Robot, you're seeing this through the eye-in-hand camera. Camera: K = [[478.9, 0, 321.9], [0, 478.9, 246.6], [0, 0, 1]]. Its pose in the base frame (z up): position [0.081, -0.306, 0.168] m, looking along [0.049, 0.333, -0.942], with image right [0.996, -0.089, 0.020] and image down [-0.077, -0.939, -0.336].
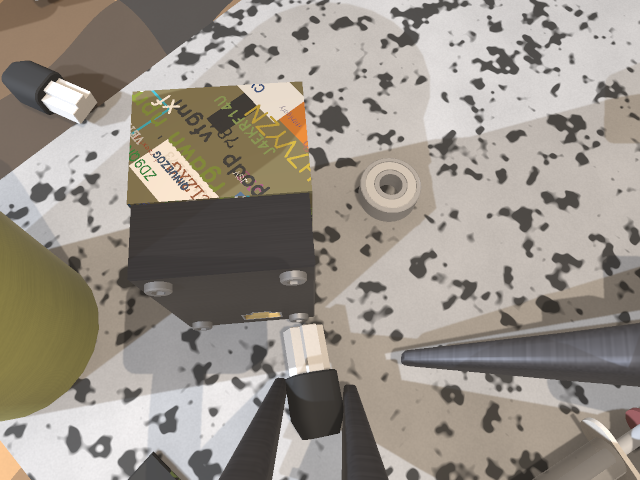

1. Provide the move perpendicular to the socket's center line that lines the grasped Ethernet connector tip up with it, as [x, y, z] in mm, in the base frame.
[-13.0, 0.0, 0.0]

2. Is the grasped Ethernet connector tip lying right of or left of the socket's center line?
right

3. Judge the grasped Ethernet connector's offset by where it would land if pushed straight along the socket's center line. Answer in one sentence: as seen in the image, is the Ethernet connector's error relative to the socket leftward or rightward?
Its error is rightward.

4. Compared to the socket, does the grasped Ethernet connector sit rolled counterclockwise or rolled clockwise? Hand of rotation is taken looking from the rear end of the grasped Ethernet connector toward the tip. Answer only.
clockwise

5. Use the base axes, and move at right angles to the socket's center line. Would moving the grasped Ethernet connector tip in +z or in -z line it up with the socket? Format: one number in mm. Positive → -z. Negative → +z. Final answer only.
0

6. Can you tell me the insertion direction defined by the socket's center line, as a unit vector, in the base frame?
[0.00, 1.00, 0.00]

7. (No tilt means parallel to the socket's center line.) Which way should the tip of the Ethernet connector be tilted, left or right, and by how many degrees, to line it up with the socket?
Right, 5.2 degrees

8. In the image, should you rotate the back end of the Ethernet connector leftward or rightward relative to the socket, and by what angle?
Leftward, 5.2°

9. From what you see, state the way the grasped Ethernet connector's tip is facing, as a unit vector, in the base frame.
[-0.09, 1.00, 0.00]
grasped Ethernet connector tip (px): (302, 327)
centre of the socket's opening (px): (262, 315)
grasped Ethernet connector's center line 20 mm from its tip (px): (313, 390)
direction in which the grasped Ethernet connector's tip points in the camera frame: [-0.18, -0.93, 0.32]
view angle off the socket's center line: 78.1 deg
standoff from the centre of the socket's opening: 5 mm
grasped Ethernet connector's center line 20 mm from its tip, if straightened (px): (307, 390)
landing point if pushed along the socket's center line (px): (301, 312)
